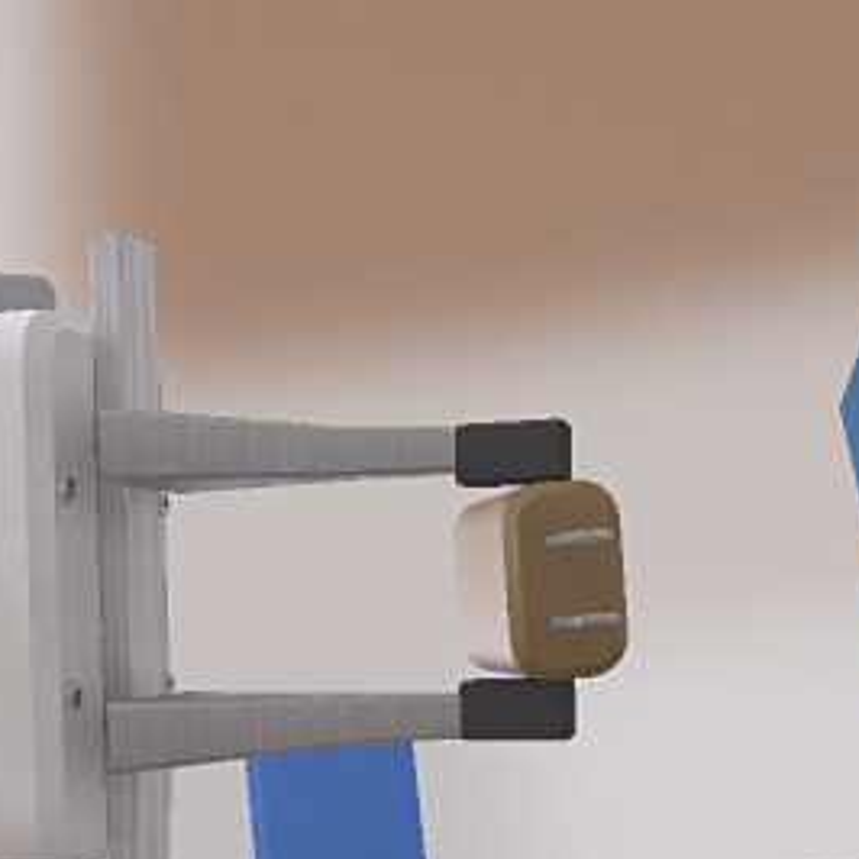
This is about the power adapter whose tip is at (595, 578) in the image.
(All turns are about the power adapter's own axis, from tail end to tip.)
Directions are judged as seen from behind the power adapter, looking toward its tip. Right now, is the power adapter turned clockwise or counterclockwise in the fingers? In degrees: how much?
3 deg clockwise
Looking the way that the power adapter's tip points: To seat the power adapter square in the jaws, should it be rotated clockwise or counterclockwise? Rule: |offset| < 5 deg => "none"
none
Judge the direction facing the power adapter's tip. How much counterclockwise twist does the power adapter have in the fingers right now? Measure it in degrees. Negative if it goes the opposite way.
3
